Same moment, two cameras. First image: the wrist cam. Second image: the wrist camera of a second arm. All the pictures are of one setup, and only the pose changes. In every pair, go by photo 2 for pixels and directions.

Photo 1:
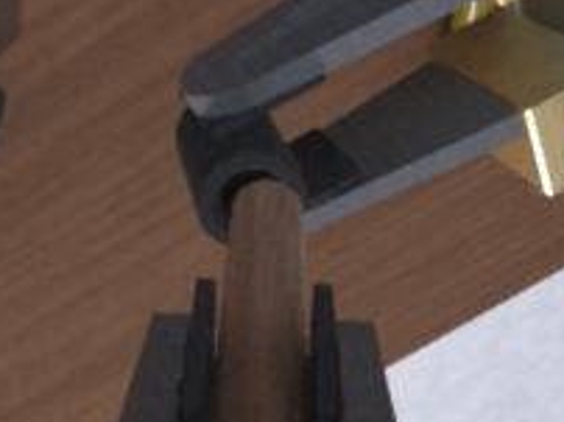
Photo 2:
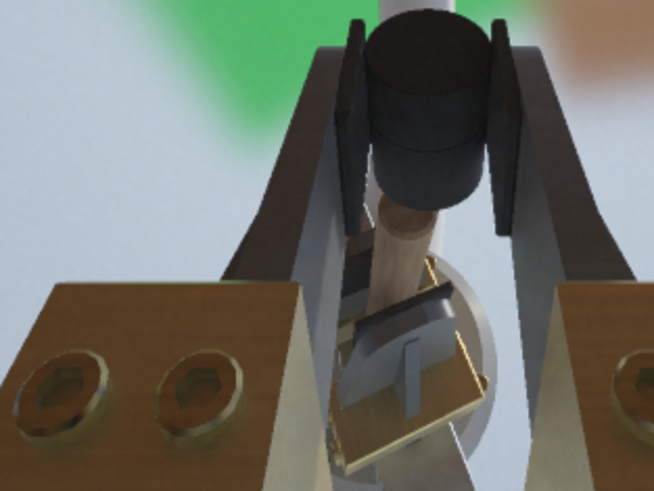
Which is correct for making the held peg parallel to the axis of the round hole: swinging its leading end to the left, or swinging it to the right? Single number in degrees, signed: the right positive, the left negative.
-5
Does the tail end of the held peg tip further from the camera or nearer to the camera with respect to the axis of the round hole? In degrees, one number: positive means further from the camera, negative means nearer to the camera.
+12
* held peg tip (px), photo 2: (408, 207)
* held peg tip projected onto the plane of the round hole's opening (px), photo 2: (407, 173)

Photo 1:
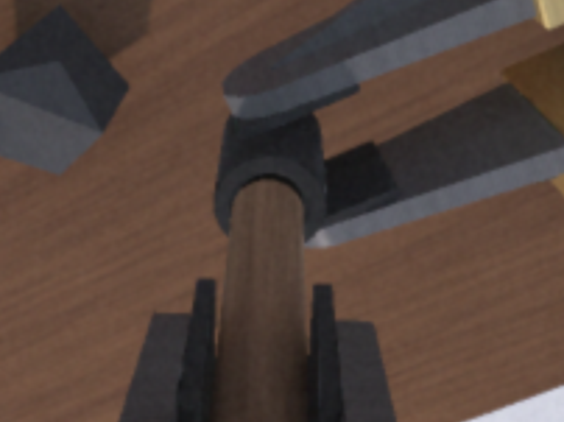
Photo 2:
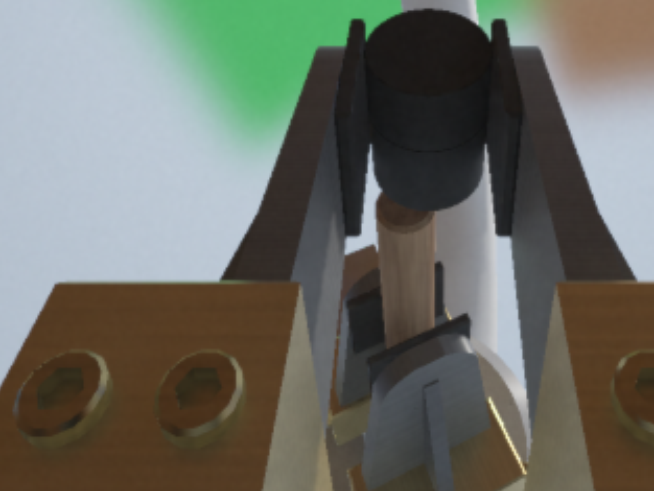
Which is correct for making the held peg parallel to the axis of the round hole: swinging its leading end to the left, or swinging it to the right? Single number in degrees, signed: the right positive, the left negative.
0
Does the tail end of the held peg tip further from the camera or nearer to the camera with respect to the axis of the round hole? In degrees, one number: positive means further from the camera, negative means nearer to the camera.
0
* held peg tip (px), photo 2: (405, 203)
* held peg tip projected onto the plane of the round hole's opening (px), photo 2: (403, 172)

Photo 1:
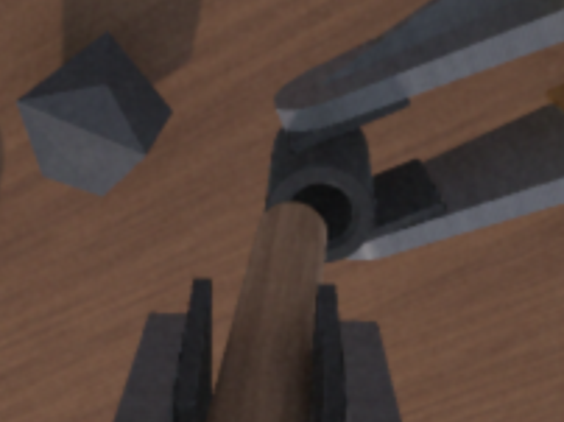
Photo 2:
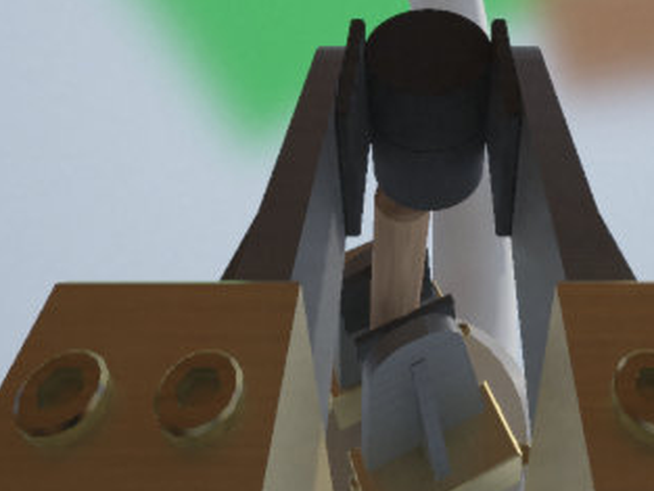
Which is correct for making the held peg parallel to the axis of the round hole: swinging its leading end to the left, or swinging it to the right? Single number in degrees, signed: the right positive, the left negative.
-4
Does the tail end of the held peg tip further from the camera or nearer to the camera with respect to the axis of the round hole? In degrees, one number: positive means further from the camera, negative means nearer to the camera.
+1
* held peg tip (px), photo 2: (403, 193)
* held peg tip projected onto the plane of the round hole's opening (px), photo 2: (402, 151)
